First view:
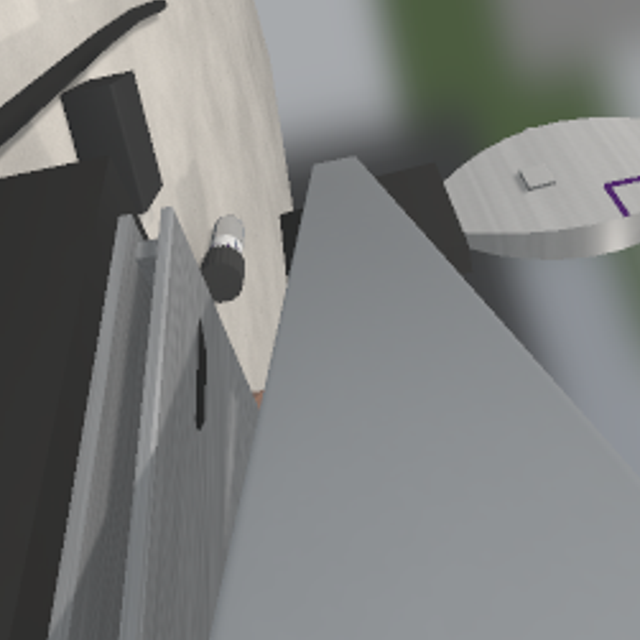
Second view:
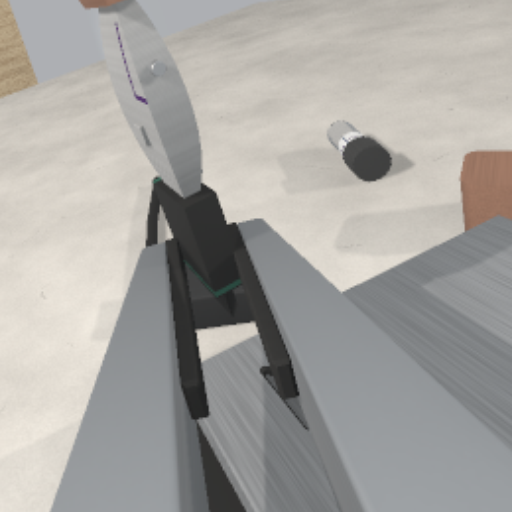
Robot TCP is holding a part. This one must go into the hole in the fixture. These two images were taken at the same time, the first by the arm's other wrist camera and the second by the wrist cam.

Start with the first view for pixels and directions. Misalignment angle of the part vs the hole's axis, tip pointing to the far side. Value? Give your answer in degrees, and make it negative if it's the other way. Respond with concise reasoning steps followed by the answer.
If it were straight, the part would be seen about 85° from end-on
It's seen about 82° from end-on
Its back end leans 85 - 82 = 3° to the near side, so its tip points to the far side
Final answer: 3
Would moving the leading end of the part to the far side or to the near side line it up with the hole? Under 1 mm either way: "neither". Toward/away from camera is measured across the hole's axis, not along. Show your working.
The first view: tip at x=285, y=254, hole at x=201, y=375
The second view: tip at x=221, y=295, hole at x=291, y=392
Let g be the gap along the axis, d the offset away from the first view's camera, and s the offset downward in the first view
s ≈ -13.4 mm
In the first view it looks 13.8 mm out along the axis: 0.97 g + 0.24 d + 0.02 s = 13.8
In the second view it looks -8.4 mm across the axis (right is positive): 0.5 d + 0.86 s = -8.4
Solving: g = 13.0 mm, d = 6.2 mm
Final answer: Near side
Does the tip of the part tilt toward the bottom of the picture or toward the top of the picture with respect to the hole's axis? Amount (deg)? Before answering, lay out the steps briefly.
Tip at x=285, y=254
30 mm back along its center line: x=494, y=204
If it were straight, that would be at x=495, y=214
The difference has a component of 9.2 px toward the top of the picture
At about 7.44 px/mm, that's 9.2 / 7.44 = 1.2 mm
Its back end leans asin(1.2 / 30) = 2° that way, so its tip points toward the bottom of the picture
Final answer: 2 degrees down
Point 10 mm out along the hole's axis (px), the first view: x=277, y=362
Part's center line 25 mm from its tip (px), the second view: x=180, y=182
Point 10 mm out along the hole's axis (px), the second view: x=280, y=347
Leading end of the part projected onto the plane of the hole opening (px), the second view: x=235, y=349
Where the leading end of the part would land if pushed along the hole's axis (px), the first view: x=197, y=271
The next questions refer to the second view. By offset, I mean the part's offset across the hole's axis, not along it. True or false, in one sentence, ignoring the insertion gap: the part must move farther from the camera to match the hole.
False, it must not move farther from the camera.
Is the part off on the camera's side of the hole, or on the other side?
the other side
